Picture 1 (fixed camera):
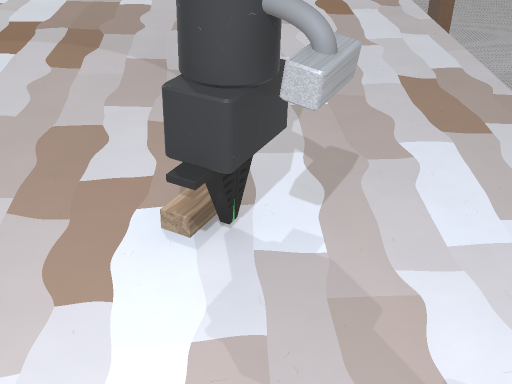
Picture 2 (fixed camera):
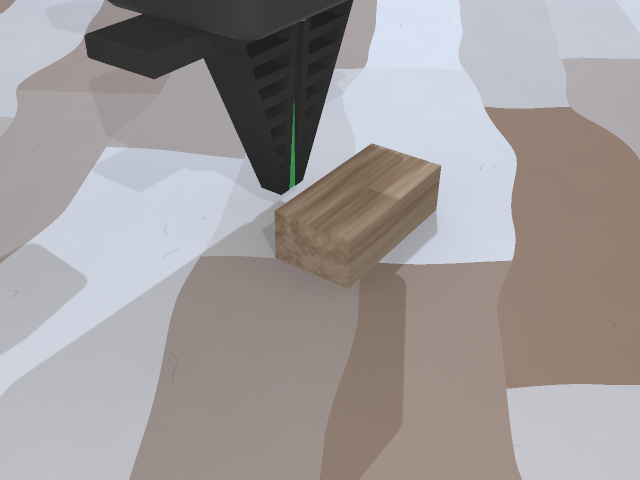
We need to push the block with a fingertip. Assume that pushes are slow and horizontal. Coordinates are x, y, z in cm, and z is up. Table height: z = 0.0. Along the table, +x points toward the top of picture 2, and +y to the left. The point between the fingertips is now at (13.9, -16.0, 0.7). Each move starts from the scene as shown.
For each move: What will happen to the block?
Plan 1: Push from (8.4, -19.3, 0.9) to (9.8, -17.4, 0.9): It slides, and turns clockwise by about 20° (seen from above).
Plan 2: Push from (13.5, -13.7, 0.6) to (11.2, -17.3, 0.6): It slides, and turns counterclockwise by about 20° (seen from above).
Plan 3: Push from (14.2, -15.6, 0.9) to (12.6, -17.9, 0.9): It slides along with almost no turn.
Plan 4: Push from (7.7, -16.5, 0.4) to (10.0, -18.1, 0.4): It slides, and turns counterclockwise by about 10° (seen from above).
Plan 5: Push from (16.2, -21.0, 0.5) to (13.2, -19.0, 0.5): It slides along with almost no turn.
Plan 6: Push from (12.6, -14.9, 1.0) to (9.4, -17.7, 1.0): It slides, and turns counterclockwise by about 45° (seen from above).
